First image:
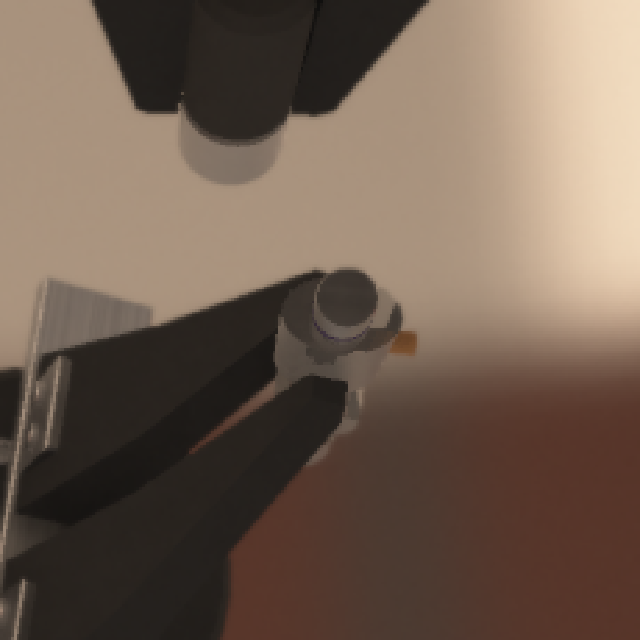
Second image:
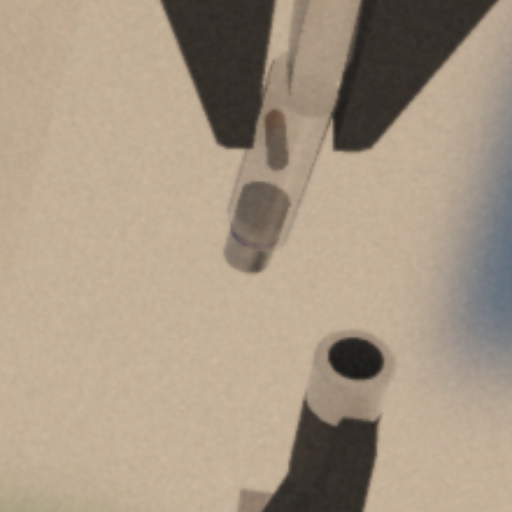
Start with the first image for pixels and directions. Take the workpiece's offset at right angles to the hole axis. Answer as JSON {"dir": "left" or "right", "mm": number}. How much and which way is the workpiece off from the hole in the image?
{"dir": "right", "mm": 15}
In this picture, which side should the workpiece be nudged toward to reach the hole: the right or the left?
It should be nudged toward the left.
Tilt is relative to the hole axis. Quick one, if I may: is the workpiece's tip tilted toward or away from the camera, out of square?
Toward
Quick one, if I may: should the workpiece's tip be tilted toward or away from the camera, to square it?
Away
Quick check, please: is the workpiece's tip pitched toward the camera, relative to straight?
Yes
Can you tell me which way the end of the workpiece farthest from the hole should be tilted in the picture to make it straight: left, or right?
Left
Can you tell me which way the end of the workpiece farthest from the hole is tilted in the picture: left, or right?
Right
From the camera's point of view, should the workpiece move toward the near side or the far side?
Toward the far side.
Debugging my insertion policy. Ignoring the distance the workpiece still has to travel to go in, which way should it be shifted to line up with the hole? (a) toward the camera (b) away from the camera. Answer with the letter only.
b
